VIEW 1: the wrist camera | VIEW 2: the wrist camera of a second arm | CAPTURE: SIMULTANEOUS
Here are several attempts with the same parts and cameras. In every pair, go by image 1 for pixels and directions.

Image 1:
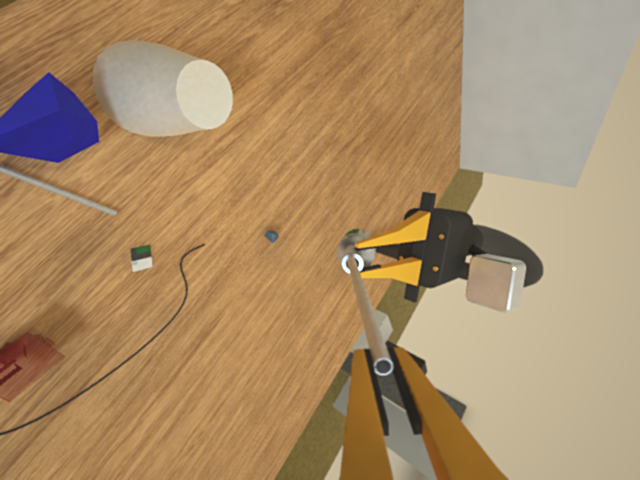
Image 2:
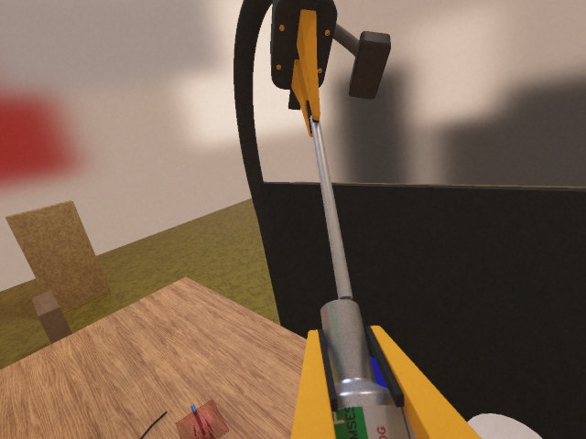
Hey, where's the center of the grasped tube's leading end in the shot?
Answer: (351, 260)
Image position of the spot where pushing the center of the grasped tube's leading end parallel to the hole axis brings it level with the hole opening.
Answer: (351, 259)

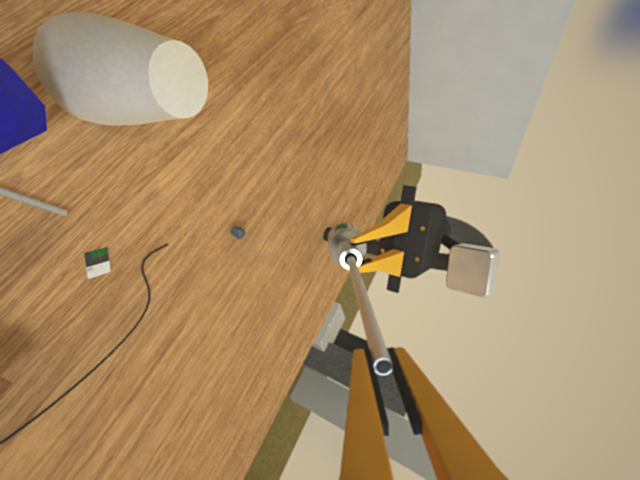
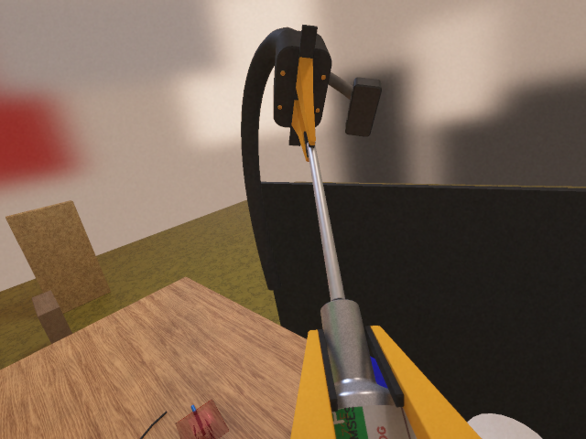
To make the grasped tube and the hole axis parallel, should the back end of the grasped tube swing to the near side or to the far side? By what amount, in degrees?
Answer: 0°
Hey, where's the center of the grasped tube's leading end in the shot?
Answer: (351, 260)
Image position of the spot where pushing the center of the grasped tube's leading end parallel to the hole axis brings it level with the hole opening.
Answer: (350, 259)
